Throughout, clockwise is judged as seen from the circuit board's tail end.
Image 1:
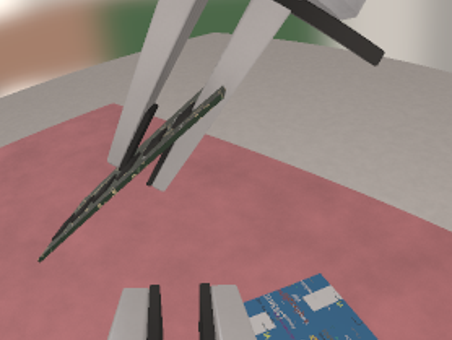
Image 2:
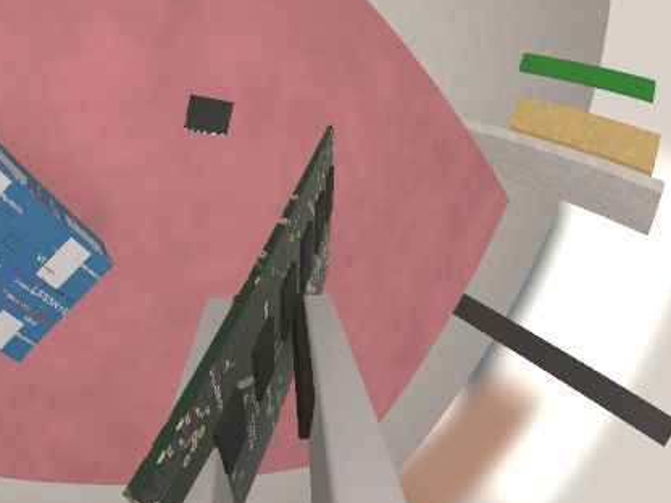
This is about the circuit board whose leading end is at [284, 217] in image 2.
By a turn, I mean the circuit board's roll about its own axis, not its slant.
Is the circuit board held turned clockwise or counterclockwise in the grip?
Counterclockwise
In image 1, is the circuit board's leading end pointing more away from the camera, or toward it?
Toward
